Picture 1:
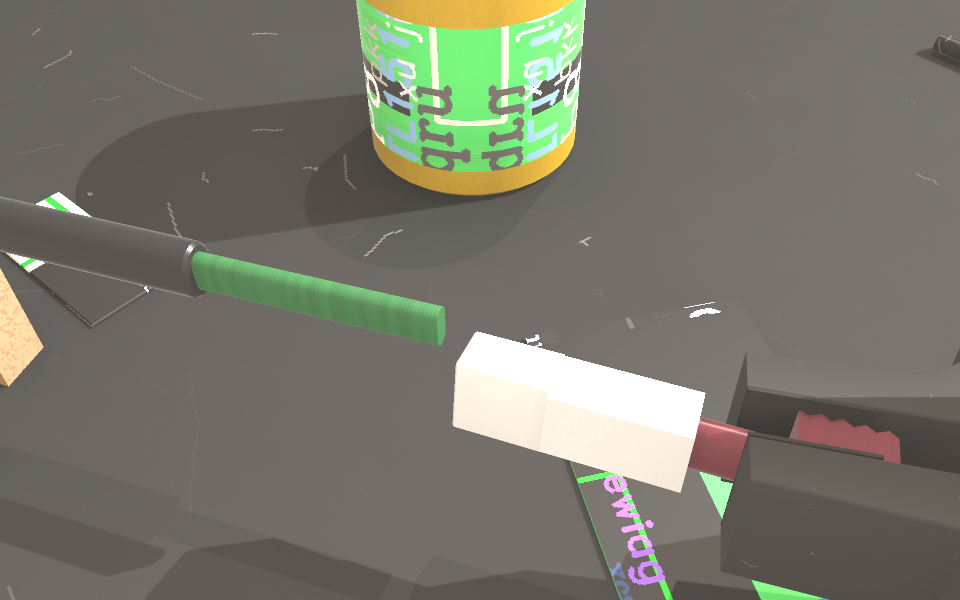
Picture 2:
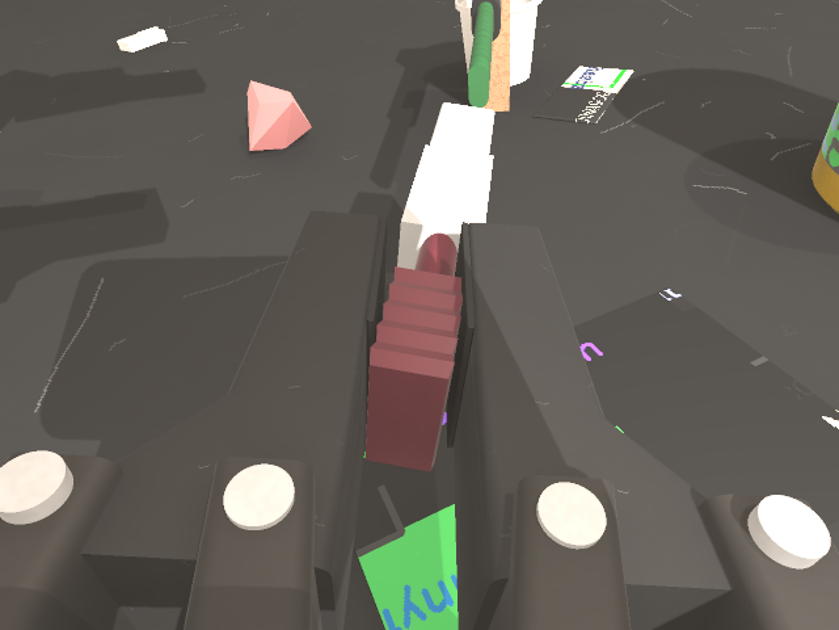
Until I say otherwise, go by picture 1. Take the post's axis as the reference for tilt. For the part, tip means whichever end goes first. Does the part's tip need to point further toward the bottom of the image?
Yes

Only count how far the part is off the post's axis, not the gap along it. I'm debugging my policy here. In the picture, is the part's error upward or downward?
Downward

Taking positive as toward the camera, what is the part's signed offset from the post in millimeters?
-5 mm

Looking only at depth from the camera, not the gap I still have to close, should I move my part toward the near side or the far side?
Toward the near side.
